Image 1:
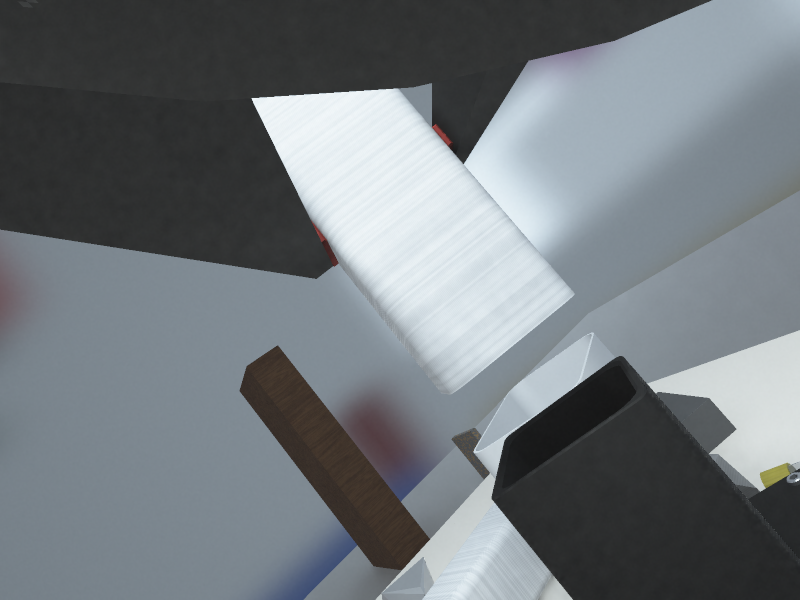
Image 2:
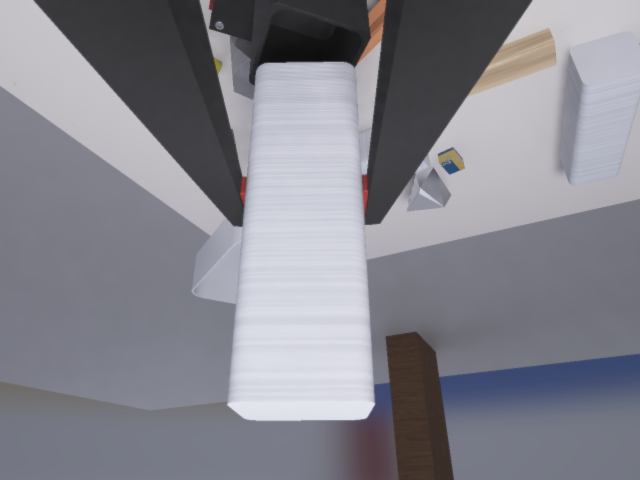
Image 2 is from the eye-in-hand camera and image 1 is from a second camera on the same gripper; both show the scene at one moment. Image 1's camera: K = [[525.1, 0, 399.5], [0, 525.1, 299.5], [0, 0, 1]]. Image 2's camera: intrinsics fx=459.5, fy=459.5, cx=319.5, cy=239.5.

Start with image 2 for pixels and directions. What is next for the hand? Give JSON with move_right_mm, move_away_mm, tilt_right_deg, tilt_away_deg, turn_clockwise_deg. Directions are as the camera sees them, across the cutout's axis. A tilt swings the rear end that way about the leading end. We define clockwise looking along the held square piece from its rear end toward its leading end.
{"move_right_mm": 0.0, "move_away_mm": -0.1, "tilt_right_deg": 1, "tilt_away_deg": -1, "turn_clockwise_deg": 21}
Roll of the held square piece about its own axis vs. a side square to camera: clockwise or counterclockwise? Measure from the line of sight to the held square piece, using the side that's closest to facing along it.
Counterclockwise
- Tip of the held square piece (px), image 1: [501, 347]
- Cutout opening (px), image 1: [562, 419]
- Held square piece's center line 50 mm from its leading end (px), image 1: [386, 207]
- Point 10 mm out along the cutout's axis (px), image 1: [537, 389]
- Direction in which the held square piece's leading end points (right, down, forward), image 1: [0.62, 0.77, -0.13]
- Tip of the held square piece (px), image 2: [307, 100]
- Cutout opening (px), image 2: [307, 60]
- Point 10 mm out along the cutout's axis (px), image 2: [307, 76]
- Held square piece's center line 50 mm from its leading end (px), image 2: [306, 201]
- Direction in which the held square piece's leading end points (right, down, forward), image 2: [0.00, -0.88, 0.47]
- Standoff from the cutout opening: 24.3 mm
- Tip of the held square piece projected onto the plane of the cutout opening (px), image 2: [306, 60]
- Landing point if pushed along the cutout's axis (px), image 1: [562, 419]
